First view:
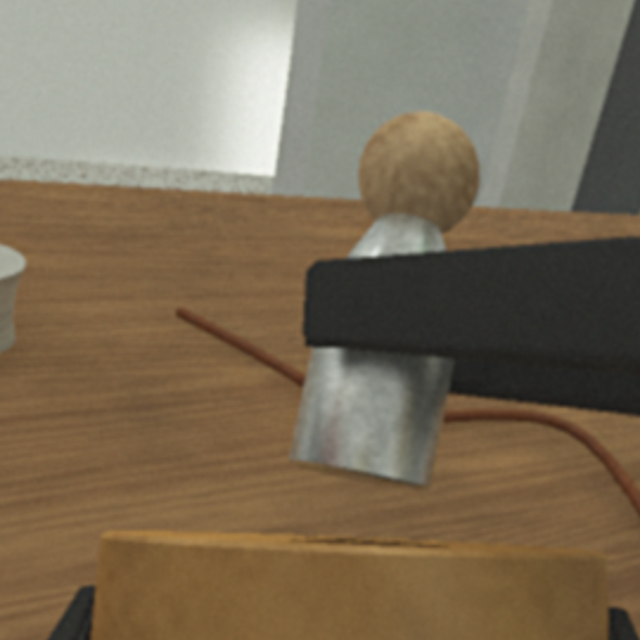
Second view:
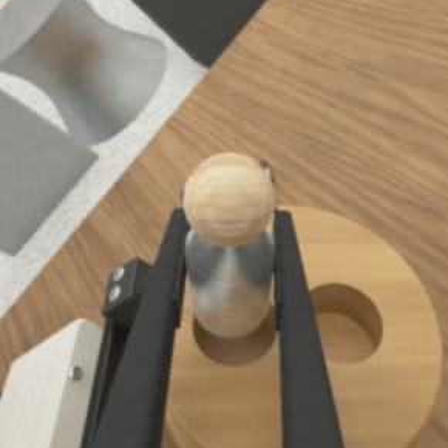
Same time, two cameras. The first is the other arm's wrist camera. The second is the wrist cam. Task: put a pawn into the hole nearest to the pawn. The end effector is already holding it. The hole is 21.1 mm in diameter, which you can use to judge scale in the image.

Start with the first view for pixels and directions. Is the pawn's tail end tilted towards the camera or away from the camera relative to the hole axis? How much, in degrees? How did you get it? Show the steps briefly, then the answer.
If it were straight, the pawn would be seen about 93° from end-on
It's seen about 93° from end-on
Its tail end leans 93 - 93 = 0°
Final answer: 0 degrees

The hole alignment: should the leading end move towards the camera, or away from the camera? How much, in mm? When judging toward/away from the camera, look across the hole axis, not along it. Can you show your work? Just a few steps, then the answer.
The first view: leading end at [358, 478], hole at [367, 543]
The second view: leading end at [231, 297], hole at [235, 322]
Let g be the gap along the axis, d the offset away from the first view's camera, and s the offset to the right in the first view
s ≈ -1.5 mm
In the first view it looks 8.3 mm out along the axis: 1.0 g + 0.02 d = 8.3
In the second view it looks -1.0 mm across the axis (right is positive): 1.0 d + 0.03 s = -1.0
Solving: g = 8.3 mm, d = -1.0 mm
Final answer: Away, 1.0 mm

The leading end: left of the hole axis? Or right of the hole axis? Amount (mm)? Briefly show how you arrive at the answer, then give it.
Leading end at [358, 478], hole at [367, 543]
Gap along the axis ≈ 8.3 mm
Pushed straight in, it lands at [355, 543]
Its miss has a component of 11.6 px left
Scale that way ≈ 7.78 px/mm
Offset = 11.6 / 7.78 = 1.5 mm
Final answer: Left, 1.5 mm

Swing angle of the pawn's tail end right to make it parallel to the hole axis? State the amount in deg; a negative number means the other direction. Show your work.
Leading end at [358, 478]
50 mm back along its center line: [429, 122]
If it were straight, that would be at [374, 117]
The difference has a component of 55.1 px right
At about 7.21 px/mm, that's 55.1 / 7.21 = 7.6 mm
Its tail end leans asin(7.6 / 50) = 9° that way, so its leading end points left
Final answer: -9
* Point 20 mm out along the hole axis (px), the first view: [373, 390]
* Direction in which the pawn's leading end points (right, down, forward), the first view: [-0.19, 0.97, -0.14]
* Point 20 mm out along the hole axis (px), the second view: [235, 273]
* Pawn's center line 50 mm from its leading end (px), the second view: [228, 172]
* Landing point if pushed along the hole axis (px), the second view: [231, 317]

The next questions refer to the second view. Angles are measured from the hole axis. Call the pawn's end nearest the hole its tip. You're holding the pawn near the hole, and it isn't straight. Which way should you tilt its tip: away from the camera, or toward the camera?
toward

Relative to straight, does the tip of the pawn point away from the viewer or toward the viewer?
away
